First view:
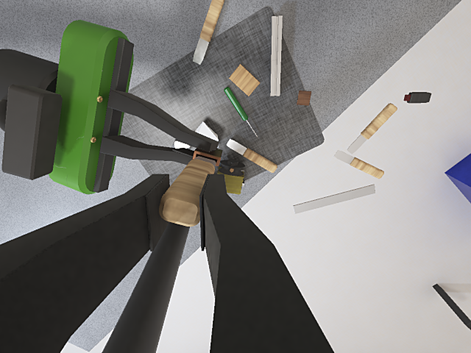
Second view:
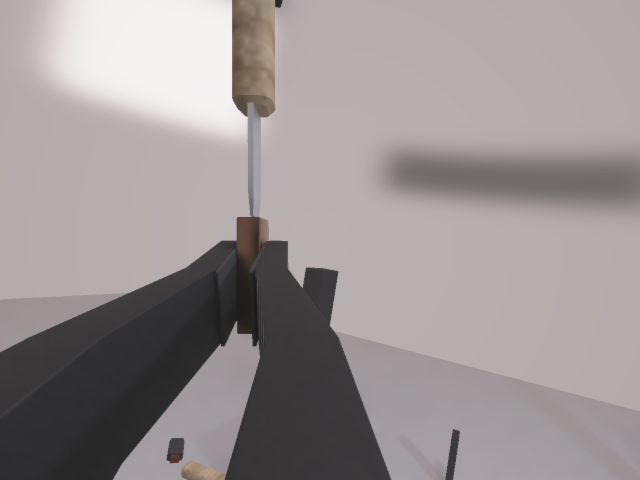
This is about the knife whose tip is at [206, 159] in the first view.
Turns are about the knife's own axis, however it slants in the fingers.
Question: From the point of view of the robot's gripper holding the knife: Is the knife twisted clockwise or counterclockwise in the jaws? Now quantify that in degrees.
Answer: clockwise, 16.2 deg

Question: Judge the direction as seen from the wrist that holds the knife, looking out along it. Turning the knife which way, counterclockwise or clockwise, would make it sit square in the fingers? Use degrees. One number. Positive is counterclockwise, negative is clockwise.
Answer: 16.2

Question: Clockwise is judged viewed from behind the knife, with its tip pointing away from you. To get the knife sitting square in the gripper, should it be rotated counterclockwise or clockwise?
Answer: counterclockwise
